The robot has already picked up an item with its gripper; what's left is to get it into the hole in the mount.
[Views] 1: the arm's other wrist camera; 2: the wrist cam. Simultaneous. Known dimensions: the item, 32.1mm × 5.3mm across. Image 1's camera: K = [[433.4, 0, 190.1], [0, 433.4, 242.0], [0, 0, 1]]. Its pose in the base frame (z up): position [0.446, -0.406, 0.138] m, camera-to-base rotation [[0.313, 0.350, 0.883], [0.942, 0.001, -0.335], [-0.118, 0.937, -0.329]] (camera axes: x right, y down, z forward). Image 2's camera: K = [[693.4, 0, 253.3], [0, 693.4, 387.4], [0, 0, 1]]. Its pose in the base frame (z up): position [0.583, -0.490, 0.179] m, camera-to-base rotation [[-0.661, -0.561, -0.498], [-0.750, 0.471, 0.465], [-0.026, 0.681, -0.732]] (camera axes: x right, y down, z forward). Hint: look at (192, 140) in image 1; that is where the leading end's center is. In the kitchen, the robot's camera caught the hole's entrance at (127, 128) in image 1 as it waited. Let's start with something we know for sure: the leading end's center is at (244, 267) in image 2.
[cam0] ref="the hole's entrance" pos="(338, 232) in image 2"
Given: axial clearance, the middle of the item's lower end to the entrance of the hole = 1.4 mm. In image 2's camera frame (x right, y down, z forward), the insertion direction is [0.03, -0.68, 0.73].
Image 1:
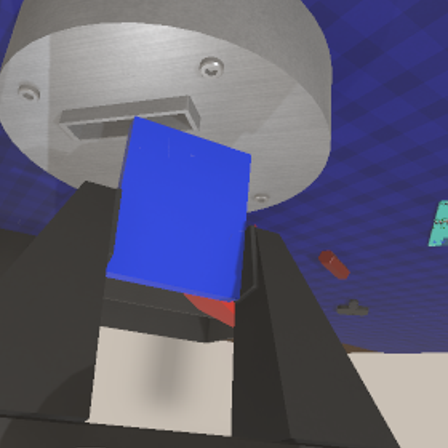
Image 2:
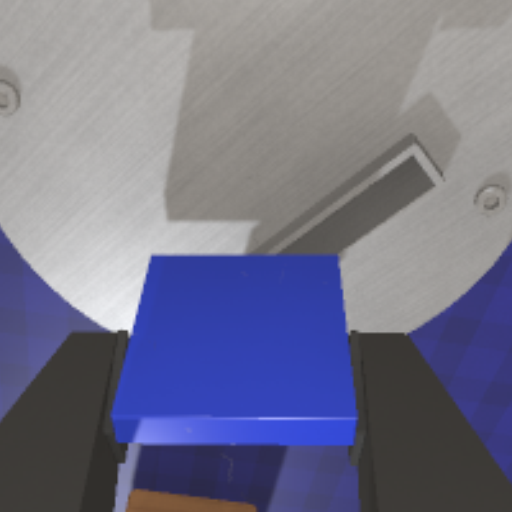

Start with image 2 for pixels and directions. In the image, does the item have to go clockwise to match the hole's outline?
No.
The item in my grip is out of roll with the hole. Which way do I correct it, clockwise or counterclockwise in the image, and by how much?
Counterclockwise, by 41°.
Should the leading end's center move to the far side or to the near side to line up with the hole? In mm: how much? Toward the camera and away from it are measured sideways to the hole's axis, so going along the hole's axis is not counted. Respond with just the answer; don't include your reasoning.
Near side, 5.4 mm
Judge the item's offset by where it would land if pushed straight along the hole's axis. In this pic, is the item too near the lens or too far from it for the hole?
Too far
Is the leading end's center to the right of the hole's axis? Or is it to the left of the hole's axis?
Left
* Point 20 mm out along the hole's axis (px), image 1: (114, 197)
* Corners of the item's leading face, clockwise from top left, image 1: (135, 115), (251, 154), (241, 162), (129, 126)
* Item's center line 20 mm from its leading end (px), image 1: (182, 210)
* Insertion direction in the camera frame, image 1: [0.12, -0.94, 0.33]
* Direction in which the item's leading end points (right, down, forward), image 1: [0.12, -0.94, 0.33]
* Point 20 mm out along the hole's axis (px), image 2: (347, 302)
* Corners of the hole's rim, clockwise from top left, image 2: (250, 274), (412, 155), (436, 186), (275, 297)
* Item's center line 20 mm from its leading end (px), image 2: (240, 339)
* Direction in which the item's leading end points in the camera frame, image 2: [0.03, -0.68, 0.73]
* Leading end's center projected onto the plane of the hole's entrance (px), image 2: (245, 263)
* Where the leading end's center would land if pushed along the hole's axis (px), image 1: (192, 135)
